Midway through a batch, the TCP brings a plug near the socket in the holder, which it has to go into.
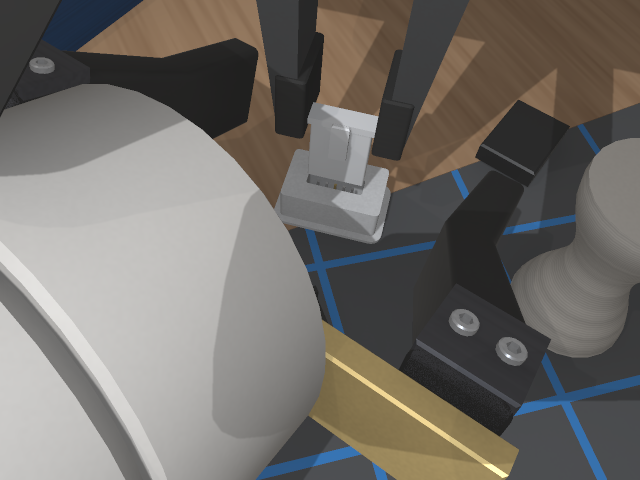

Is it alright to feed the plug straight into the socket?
Yes. It's lined up and straight, so slide it straight in.

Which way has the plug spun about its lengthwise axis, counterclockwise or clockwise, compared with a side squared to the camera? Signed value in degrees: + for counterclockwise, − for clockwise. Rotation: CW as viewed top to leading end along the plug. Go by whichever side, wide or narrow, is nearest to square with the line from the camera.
-7
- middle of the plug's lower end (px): [336, 173]
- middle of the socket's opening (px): [335, 181]
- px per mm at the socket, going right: 3.6
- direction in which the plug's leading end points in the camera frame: [-0.05, 0.55, 0.84]
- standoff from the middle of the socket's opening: 3.3 mm
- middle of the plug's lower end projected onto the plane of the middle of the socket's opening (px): [335, 181]
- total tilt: 0 deg
